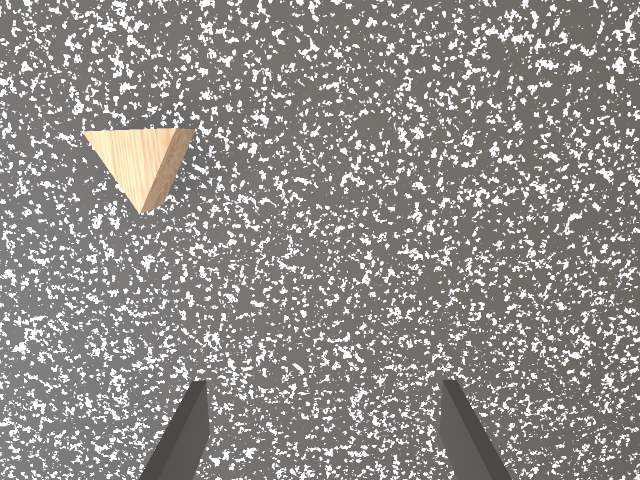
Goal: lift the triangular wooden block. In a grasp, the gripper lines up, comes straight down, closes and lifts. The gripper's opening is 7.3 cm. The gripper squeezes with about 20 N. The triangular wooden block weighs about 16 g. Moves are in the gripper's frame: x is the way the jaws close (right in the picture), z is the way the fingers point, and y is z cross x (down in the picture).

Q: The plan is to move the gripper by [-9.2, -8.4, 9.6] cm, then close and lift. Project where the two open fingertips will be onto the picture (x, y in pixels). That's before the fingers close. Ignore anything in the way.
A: [58, 136] and [208, 135]

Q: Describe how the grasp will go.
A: It's held firmly, and lifts cleanly.
